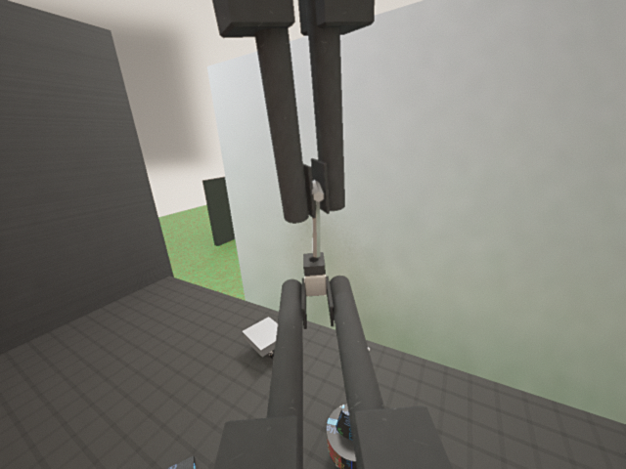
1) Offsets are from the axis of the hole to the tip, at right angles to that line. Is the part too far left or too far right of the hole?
right
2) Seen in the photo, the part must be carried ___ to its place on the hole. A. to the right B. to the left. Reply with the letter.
B
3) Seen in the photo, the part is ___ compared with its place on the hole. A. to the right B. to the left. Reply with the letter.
A
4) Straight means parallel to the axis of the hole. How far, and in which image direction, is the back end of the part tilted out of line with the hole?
2° to the right
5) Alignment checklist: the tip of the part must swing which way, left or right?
right
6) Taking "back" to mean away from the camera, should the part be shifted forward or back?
forward
